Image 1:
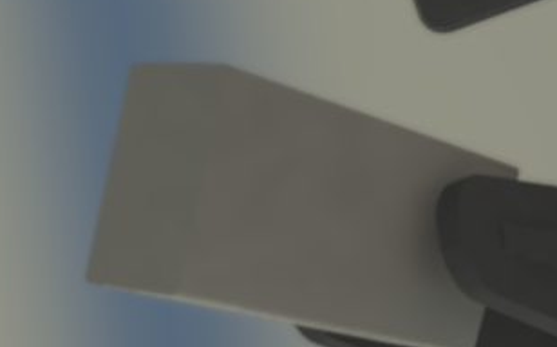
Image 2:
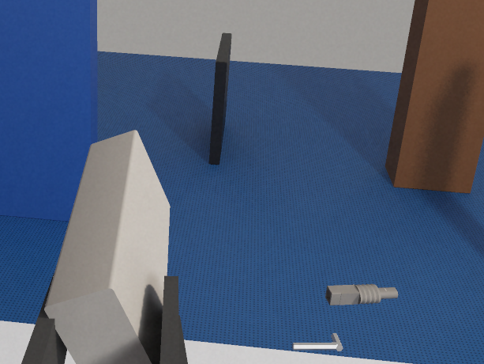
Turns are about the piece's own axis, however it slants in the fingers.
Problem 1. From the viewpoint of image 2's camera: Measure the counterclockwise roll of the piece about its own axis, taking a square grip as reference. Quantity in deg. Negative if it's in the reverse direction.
23
